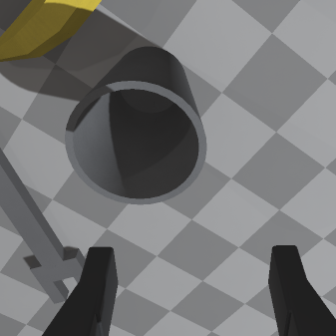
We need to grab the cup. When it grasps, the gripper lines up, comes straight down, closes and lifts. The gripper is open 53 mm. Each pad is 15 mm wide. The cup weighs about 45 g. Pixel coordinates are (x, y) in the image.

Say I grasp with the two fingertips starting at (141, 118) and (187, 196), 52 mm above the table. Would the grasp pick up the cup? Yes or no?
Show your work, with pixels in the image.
Way in: clear.
The fingers overlap it by 29 mm from their tips.
Width at the pads: 7 mm
Once gripped, the pads press on it about 10° from head-on.
Weight: about 45 g
Center of mass: (144, 108), 28 mm horizontally from the middle of where it's gripped
The pads can hold that.
Answer: Yes
